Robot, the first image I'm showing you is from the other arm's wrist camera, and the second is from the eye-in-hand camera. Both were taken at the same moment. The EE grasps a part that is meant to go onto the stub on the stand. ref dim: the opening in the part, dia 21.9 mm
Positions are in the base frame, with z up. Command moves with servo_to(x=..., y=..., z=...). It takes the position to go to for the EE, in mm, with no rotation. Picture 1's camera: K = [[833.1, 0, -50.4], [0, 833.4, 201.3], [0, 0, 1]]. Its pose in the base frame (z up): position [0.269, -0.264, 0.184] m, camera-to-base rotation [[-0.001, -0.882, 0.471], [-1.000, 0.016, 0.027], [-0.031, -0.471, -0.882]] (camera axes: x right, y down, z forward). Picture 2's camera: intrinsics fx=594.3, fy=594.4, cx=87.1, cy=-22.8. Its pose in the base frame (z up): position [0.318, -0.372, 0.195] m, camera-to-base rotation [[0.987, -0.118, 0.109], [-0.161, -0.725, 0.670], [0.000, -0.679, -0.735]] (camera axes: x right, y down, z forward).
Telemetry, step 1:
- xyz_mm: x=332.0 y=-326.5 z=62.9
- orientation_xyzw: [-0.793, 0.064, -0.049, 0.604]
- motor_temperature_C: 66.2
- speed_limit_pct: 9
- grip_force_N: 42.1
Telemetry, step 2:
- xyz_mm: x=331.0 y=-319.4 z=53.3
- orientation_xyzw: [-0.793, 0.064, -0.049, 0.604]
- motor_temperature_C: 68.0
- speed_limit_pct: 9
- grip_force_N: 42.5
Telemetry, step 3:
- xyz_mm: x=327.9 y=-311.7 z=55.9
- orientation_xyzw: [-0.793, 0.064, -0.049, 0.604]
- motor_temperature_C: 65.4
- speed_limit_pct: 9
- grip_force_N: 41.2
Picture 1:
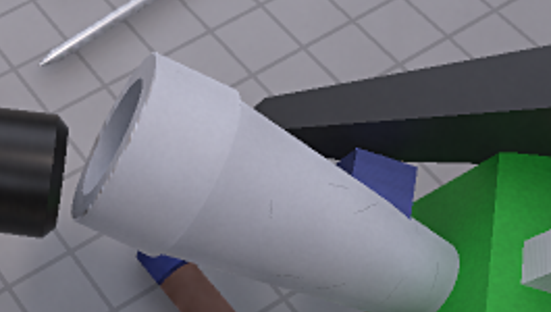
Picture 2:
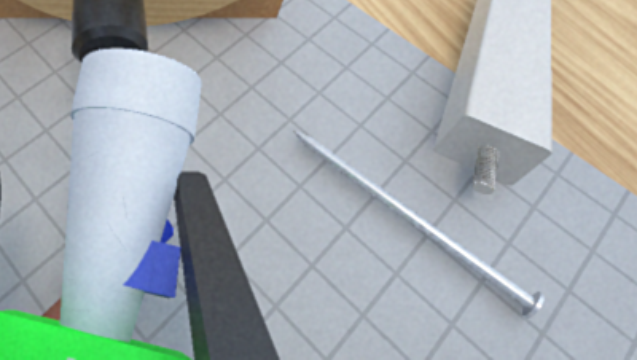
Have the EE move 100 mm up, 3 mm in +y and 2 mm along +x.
servo_to(x=329.9, y=-308.7, z=155.9)
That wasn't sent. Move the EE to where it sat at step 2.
servo_to(x=331.0, y=-319.4, z=53.3)
